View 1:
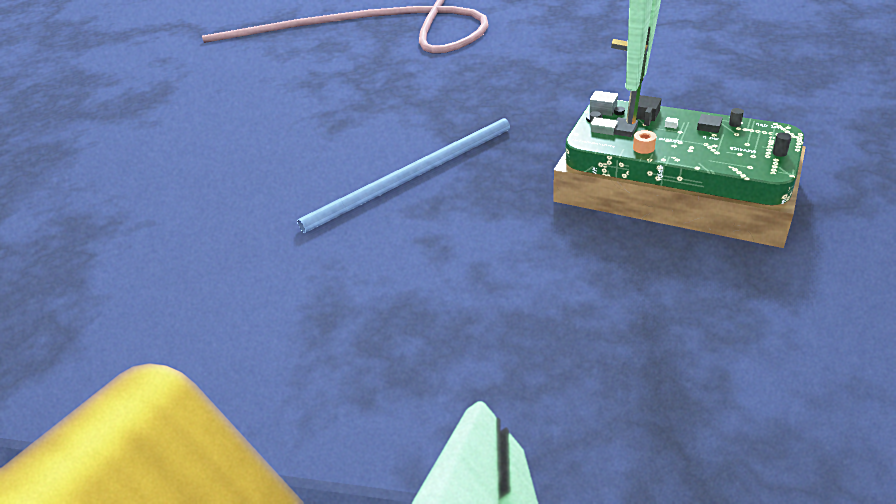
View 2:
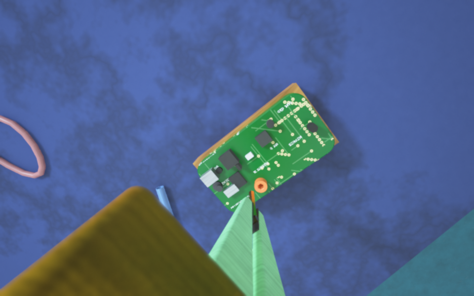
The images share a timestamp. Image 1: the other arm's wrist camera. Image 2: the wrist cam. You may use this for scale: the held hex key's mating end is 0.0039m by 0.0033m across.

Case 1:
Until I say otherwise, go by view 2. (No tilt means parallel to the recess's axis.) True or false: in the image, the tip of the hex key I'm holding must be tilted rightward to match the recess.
True
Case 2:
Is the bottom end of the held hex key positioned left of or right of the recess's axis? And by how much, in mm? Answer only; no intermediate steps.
Left, 6.2 mm
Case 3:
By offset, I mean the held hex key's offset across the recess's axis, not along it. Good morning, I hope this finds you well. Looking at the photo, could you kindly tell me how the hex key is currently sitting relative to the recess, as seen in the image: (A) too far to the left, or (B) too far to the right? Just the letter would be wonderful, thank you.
A
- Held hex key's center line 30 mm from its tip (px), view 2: (253, 217)
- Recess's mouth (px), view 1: (645, 135)
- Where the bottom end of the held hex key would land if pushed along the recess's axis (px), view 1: (629, 131)
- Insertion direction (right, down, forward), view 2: [0.09, -0.26, 0.96]
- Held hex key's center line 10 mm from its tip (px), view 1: (634, 100)
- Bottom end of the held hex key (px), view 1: (630, 122)
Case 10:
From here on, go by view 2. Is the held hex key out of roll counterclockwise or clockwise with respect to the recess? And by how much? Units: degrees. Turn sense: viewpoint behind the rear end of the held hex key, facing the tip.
Can't tell exactly from this view: somewhere between 24.0° clockwise and 9.0° counterclockwise. A closer look or another angle would help.
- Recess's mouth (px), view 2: (260, 186)
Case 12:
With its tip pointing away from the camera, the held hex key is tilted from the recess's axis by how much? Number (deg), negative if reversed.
-0.3
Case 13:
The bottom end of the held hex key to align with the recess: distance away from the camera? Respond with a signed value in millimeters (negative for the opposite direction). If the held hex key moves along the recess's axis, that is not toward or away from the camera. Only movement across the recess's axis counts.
-2.8
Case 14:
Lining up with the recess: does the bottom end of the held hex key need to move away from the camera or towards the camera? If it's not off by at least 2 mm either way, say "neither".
Towards
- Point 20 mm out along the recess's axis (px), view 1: (650, 90)
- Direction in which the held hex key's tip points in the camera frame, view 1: [0.05, 0.72, 0.69]
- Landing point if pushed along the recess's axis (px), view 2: (251, 190)
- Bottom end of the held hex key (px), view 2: (251, 192)
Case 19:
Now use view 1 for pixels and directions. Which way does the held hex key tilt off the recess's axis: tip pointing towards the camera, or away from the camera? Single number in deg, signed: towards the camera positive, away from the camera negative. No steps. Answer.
-3.6
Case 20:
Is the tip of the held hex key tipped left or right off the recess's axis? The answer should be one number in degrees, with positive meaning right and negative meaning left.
-2.6
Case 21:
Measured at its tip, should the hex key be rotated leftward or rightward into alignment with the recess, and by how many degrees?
Rightward, 2.6°
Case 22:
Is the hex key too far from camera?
Yes
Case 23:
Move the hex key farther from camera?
No
